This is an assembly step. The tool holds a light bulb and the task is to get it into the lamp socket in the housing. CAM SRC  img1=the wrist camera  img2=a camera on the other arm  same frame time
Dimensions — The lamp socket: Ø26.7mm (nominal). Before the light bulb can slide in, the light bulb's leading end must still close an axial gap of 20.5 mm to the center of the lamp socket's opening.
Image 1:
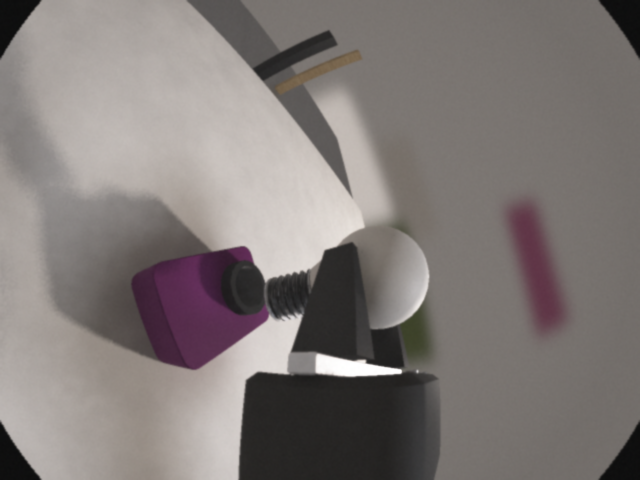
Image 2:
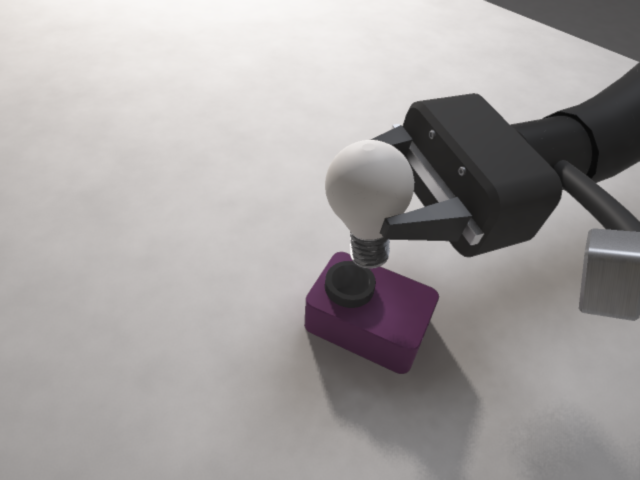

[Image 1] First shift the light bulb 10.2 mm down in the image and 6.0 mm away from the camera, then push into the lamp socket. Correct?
No. That move goes the wrong way. Swing the light bulb's rear end 9 degrees toward the camera, pivoting on its leading end. Move the light bulb 10.2 mm up in the image and 6.0 mm away from the camera. Then guide it straight in.
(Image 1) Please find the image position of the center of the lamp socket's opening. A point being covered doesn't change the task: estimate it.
(250, 286)
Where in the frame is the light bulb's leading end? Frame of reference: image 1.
(274, 299)
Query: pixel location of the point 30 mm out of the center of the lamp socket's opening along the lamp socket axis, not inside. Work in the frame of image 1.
(290, 278)
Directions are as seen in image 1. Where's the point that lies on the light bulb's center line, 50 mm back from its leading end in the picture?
(363, 280)
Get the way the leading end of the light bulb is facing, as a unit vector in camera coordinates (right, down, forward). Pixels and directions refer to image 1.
[-0.95, 0.25, 0.19]
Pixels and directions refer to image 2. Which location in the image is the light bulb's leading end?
(370, 255)
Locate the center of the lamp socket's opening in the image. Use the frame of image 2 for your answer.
(350, 279)
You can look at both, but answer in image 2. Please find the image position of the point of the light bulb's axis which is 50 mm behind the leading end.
(369, 195)
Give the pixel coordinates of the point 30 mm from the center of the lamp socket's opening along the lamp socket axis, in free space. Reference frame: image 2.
(355, 250)
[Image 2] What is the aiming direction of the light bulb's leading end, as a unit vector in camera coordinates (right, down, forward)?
[0.08, 0.74, 0.66]
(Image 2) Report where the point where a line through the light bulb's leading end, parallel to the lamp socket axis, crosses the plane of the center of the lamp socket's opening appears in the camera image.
(366, 275)
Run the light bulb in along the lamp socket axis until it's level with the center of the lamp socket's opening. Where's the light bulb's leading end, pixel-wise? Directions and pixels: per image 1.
(247, 304)
